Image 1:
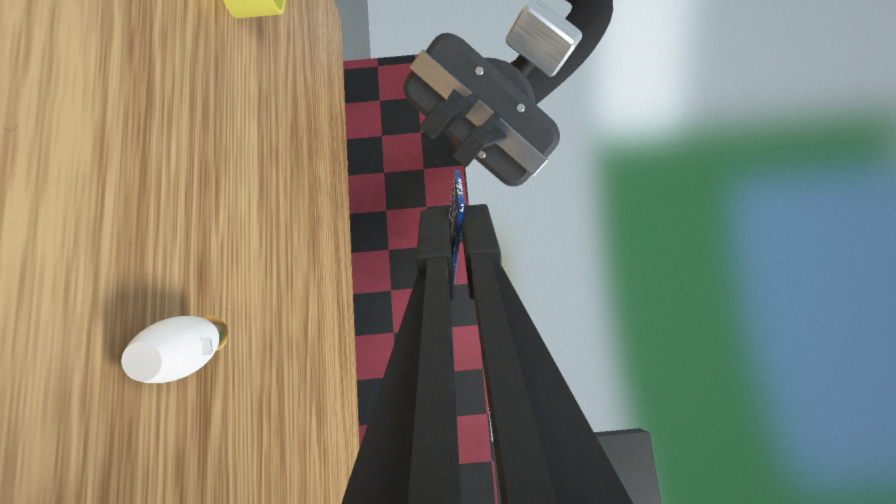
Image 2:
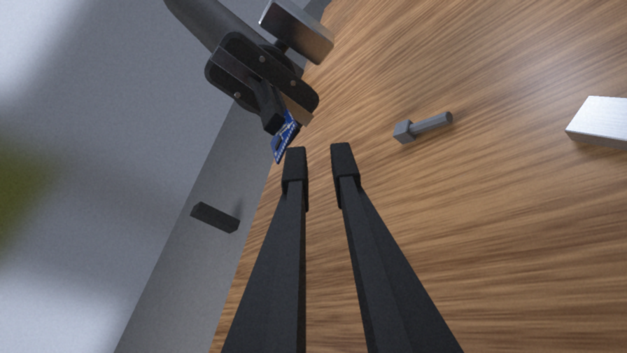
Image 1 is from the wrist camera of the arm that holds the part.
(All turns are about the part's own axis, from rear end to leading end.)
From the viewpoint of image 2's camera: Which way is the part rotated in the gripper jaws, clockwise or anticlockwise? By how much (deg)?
anticlockwise, 11°
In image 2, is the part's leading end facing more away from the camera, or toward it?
toward
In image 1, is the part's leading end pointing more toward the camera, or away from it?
away
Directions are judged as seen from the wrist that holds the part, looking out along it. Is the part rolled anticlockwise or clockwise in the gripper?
clockwise
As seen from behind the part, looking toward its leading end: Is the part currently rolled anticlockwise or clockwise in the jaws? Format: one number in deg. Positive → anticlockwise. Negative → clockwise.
-11
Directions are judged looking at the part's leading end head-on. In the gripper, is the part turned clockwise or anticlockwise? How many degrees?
anticlockwise, 11°
